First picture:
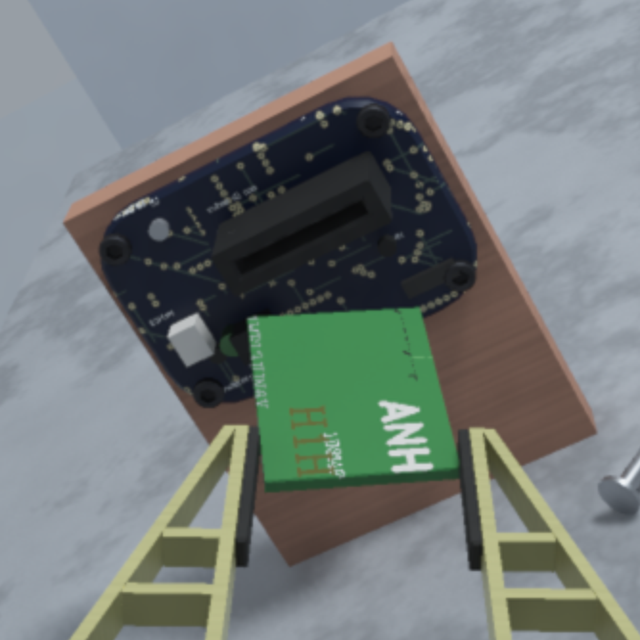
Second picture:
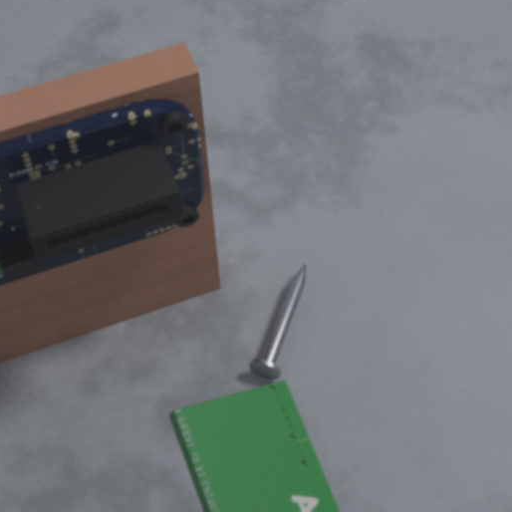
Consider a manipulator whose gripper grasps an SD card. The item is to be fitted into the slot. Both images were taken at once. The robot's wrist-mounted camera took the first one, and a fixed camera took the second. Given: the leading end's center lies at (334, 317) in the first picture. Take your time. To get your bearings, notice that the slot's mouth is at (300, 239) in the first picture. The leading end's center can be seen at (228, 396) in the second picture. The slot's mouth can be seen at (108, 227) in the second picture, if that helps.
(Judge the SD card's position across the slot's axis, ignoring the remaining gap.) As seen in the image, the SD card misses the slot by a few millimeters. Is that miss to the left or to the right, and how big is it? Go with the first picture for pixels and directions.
To the right, 6.2 mm
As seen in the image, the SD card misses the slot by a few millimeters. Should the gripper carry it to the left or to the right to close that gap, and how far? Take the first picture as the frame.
To the left, 6.2 mm
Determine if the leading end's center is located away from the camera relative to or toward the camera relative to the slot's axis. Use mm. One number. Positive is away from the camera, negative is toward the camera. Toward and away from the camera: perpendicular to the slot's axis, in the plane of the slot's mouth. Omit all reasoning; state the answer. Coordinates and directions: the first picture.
-8.2
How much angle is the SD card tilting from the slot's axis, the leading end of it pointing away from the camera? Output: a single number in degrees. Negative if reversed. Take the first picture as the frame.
-11
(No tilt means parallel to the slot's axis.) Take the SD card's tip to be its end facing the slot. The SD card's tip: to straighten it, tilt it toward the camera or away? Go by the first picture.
Away, by 11°.
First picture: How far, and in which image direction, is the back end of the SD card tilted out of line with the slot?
9° to the right
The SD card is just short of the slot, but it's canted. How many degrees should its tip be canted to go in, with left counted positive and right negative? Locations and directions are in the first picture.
-9°
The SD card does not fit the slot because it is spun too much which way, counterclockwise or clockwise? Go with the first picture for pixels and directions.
clockwise
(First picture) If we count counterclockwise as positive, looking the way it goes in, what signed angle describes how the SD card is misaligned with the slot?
-29°
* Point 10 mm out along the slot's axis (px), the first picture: (297, 264)
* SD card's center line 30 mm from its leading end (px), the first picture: (361, 469)
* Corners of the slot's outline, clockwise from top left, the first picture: (233, 263), (361, 201), (369, 214), (241, 276)
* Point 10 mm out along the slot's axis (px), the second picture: (123, 267)
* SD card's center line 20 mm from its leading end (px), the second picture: (273, 510)
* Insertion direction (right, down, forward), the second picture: [-0.34, -0.72, 0.60]
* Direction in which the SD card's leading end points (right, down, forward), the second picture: [-0.37, -0.84, 0.39]
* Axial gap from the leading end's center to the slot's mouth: 43.7 mm
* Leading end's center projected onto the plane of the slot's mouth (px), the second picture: (153, 202)
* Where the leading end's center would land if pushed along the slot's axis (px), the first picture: (341, 198)
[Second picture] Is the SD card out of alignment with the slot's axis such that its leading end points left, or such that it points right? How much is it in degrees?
0 degrees
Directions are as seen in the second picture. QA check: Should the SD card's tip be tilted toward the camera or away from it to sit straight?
The tip should be tilted 14° away from the camera.
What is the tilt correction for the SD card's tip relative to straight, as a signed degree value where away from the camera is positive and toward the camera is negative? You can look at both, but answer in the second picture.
+14°
